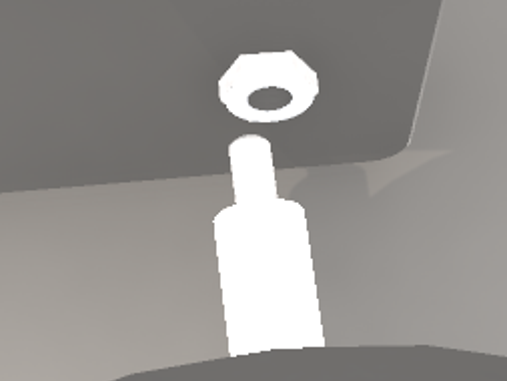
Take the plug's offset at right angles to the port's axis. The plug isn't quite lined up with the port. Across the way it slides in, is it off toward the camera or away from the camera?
away
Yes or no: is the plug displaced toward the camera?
No
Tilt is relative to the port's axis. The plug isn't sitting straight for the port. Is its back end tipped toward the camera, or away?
Away
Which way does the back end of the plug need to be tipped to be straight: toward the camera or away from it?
The back end needs to be tipped toward the camera.
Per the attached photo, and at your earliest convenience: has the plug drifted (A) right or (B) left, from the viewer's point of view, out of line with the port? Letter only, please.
B
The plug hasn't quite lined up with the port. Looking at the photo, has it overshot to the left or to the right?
It has overshot to the left.
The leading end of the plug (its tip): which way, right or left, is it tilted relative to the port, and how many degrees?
Left, 2°
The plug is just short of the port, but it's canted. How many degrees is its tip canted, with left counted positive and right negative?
+2°
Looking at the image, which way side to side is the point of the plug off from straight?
Left
